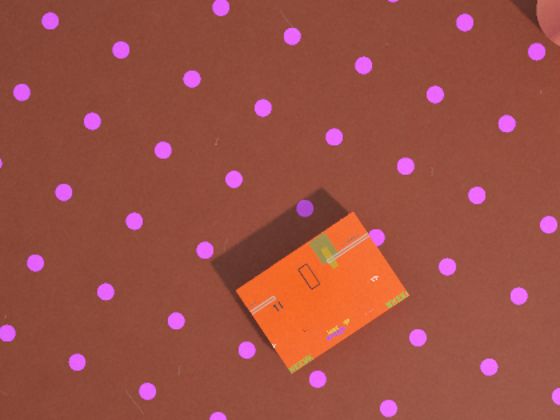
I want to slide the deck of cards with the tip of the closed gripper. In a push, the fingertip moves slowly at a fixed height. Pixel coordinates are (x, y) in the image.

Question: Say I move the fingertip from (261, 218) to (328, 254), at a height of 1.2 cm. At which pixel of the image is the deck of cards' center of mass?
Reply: (321, 291)

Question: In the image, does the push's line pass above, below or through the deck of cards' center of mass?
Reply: Above it

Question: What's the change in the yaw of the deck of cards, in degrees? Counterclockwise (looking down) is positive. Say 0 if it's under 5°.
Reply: -22
